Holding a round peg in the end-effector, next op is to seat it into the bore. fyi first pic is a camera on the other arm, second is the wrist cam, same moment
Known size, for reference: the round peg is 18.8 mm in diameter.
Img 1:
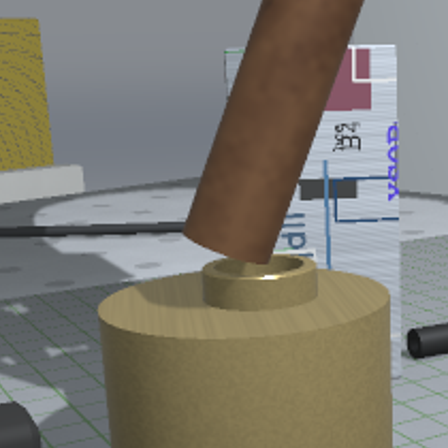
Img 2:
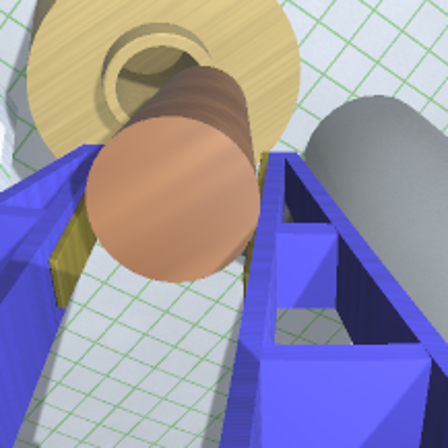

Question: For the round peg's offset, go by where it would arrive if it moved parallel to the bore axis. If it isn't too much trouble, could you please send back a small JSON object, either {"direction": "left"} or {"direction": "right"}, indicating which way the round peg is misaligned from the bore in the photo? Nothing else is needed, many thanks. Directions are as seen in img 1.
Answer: {"direction": "left"}

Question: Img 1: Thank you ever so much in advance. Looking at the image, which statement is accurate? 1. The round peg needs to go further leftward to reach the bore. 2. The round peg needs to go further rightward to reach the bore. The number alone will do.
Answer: 2

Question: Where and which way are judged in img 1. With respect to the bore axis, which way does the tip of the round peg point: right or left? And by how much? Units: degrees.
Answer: 22° left

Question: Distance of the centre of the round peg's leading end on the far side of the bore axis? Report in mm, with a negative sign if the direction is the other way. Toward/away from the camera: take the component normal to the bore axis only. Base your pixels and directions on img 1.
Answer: -5.5

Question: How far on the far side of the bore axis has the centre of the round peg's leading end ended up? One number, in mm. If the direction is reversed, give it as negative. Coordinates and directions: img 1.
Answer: -5.5

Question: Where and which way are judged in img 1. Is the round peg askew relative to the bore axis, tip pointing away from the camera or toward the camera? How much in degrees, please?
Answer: 1° toward
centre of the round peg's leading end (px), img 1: (225, 247)
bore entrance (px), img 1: (259, 264)
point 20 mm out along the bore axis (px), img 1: (254, 170)
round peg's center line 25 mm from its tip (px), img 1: (266, 132)
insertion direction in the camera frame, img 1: [0.02, 0.97, 0.25]
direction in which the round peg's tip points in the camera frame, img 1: [-0.36, 0.92, 0.18]
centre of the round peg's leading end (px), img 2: (202, 110)
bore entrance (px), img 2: (161, 87)
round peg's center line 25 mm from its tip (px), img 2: (196, 127)
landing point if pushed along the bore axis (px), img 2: (198, 99)
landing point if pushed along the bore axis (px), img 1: (227, 271)

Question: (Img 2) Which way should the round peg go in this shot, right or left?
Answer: It should go left.

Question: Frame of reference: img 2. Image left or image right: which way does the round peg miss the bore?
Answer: Image right
